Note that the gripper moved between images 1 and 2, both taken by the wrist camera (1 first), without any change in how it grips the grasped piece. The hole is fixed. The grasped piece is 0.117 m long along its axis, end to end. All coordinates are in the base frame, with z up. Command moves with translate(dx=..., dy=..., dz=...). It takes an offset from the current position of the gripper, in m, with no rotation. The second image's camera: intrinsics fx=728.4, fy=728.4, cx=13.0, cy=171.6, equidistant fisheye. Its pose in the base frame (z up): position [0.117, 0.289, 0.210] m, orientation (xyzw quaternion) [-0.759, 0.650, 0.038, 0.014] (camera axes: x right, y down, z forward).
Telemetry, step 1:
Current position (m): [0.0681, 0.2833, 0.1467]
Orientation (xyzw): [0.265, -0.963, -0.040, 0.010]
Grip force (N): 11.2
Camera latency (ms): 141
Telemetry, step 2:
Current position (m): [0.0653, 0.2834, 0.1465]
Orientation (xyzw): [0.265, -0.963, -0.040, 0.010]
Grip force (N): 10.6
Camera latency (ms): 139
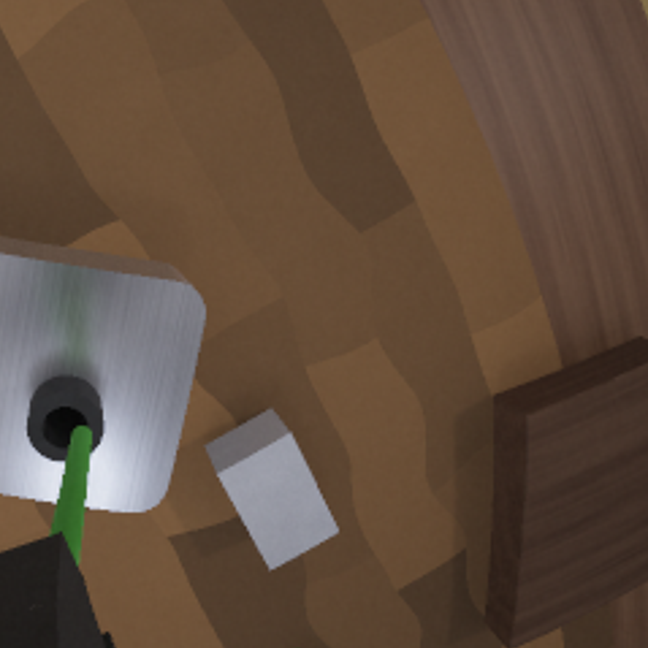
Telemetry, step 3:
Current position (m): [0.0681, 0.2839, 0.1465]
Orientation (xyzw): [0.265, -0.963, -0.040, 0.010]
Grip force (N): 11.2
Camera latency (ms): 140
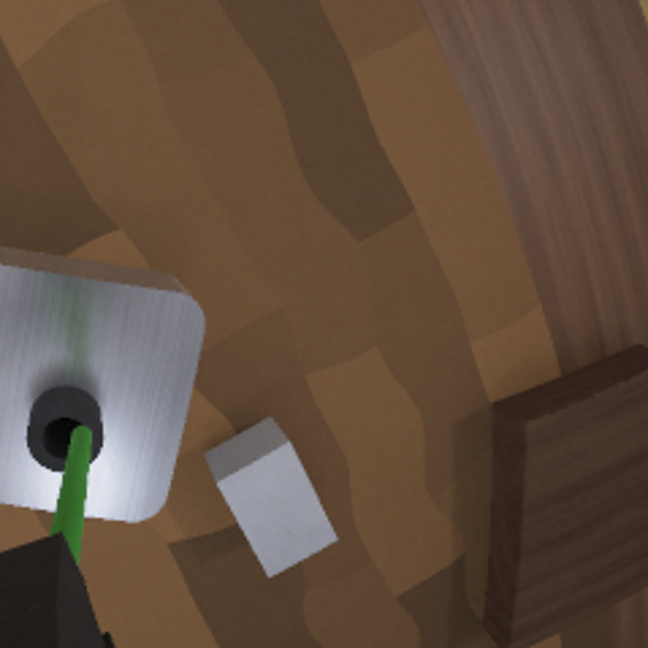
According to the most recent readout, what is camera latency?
140 ms

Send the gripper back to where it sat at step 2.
translate(dx=-0.0028, dy=-0.0005, dz=0.0000)
